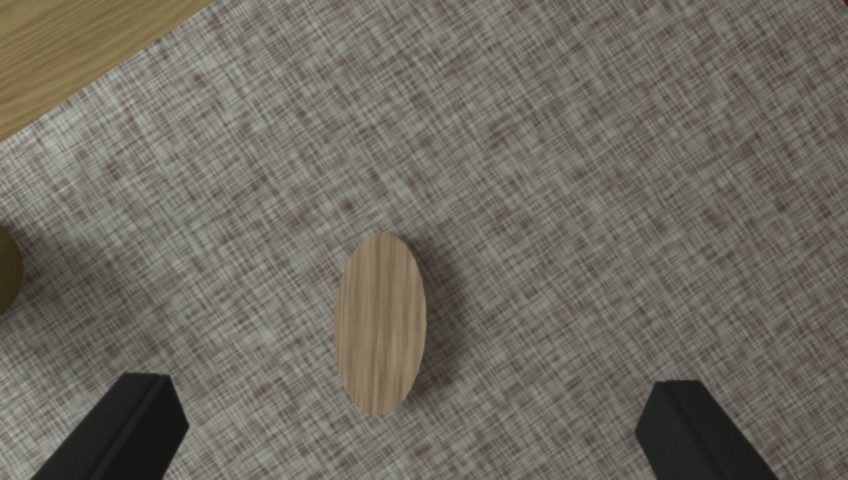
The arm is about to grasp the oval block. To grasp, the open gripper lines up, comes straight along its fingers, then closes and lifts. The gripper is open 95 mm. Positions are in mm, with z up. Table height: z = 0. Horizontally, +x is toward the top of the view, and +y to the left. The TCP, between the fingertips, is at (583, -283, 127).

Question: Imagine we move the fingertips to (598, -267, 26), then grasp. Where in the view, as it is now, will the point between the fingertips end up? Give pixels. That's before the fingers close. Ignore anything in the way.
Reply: (380, 280)

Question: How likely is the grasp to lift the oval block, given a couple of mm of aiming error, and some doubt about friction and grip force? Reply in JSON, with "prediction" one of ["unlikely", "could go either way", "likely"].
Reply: {"prediction": "could go either way"}

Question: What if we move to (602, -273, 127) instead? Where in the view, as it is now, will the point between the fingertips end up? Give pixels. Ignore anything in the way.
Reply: (364, 308)

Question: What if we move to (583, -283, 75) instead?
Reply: (415, 342)

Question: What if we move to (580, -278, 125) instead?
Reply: (392, 415)

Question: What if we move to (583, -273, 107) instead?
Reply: (377, 374)
